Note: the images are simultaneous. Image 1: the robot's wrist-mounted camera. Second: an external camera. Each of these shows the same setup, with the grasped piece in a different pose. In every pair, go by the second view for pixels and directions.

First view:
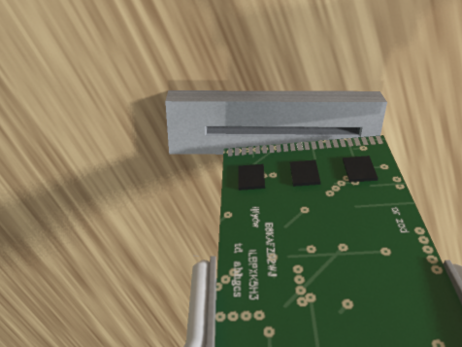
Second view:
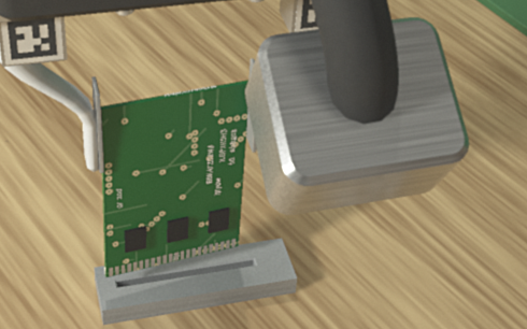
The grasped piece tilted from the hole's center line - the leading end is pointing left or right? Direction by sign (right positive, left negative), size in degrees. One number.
-1
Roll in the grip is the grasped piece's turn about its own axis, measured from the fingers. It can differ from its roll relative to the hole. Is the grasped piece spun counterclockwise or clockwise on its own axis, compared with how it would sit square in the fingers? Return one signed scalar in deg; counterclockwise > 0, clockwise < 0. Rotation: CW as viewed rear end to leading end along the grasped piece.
8
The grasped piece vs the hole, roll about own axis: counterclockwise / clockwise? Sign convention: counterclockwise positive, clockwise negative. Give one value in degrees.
8
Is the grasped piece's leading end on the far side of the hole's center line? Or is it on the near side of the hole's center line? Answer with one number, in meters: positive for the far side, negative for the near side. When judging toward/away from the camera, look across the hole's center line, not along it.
-0.0013
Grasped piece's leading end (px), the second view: (173, 260)
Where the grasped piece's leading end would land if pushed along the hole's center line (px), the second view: (173, 275)
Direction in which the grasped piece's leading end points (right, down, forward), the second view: [-0.07, 0.82, 0.58]

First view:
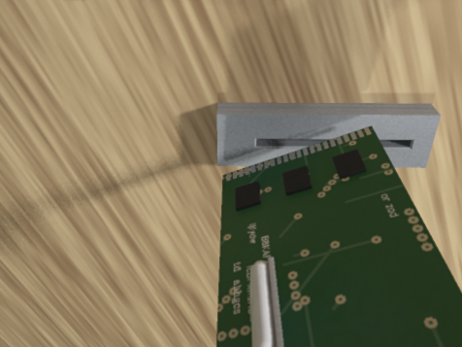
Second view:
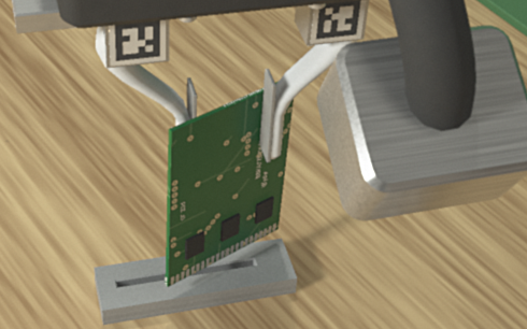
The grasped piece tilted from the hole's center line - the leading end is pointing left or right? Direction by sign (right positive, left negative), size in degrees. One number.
-1
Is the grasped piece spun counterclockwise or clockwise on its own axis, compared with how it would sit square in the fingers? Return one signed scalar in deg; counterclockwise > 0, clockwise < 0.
23
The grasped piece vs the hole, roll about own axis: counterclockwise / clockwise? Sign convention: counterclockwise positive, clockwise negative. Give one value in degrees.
23
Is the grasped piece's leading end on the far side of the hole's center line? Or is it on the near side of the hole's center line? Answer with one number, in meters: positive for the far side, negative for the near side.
0.0028
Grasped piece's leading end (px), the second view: (223, 256)
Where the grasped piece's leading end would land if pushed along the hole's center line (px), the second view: (223, 267)
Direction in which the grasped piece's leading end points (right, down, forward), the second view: [-0.07, 0.77, 0.63]
